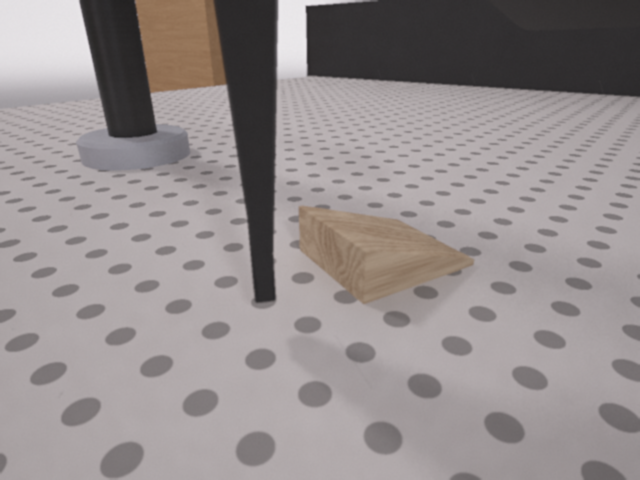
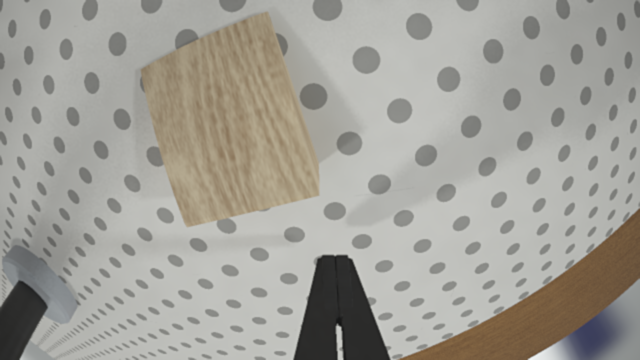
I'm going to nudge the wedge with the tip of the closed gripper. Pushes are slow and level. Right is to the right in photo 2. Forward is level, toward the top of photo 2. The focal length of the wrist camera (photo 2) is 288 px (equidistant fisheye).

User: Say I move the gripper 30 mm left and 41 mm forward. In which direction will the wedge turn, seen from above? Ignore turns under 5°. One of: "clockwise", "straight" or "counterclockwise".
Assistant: straight
